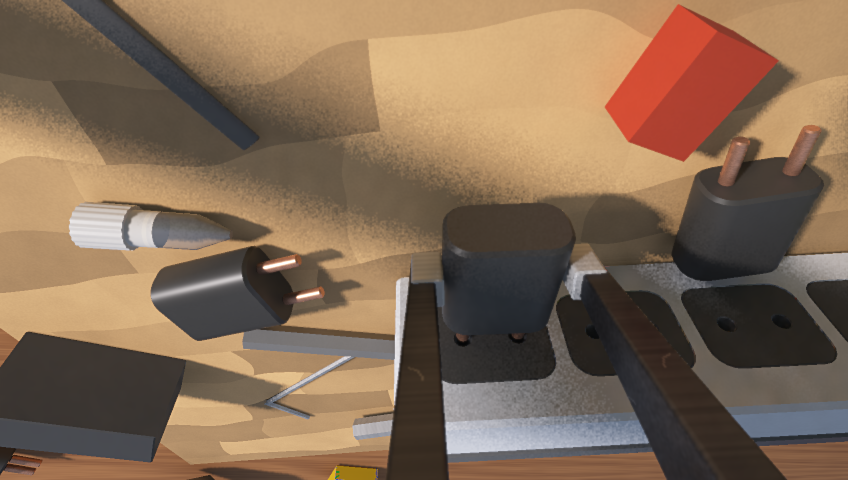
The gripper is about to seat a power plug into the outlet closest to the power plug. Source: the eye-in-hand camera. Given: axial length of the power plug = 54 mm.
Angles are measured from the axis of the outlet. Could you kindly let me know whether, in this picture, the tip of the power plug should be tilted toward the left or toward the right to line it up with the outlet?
The tip should be tilted toward the right.

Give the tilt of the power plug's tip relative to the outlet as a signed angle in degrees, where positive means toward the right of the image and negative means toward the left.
-2°

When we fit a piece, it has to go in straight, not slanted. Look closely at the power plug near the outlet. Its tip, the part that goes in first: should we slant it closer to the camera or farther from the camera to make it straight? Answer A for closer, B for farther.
A

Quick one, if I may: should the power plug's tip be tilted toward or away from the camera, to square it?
Toward
